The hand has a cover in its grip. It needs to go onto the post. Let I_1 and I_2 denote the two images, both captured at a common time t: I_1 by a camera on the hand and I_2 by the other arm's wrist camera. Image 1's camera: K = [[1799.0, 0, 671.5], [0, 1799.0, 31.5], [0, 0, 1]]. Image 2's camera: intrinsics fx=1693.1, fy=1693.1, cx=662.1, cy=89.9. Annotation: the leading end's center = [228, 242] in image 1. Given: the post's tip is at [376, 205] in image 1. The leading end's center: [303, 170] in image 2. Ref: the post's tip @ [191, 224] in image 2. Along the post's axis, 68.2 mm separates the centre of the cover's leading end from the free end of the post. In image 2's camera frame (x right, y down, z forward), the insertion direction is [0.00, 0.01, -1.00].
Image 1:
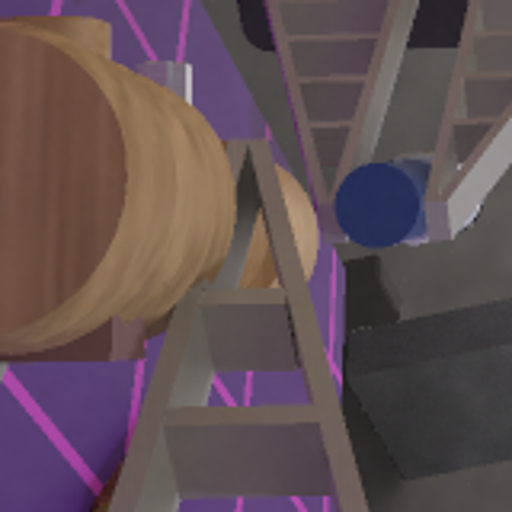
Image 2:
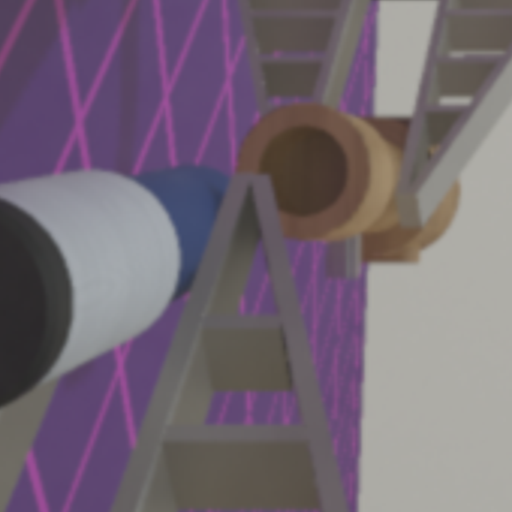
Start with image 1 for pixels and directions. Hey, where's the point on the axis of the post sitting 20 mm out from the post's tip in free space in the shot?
[347, 211]
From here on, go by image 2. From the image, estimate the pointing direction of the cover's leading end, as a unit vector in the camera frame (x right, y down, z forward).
[-0.03, -0.10, -0.99]
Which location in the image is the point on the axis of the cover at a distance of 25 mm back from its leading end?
[341, 179]
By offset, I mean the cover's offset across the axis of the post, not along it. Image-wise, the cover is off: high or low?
High
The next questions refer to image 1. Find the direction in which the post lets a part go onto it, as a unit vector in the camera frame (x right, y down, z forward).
[0.04, 0.06, 1.00]
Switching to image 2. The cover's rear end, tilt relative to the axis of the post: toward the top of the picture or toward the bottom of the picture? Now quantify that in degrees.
7° down
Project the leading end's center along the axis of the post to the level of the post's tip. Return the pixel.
[164, 211]
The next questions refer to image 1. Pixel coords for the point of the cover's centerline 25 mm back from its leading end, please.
[164, 227]
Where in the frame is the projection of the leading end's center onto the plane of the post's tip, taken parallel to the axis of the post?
[357, 215]
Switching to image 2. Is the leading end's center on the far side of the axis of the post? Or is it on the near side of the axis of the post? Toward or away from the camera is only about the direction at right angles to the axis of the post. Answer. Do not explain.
Far side
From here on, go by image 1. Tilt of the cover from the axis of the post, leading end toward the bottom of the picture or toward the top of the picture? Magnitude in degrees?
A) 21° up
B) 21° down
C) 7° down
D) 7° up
C
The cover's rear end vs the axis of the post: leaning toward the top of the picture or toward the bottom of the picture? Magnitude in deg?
7° up
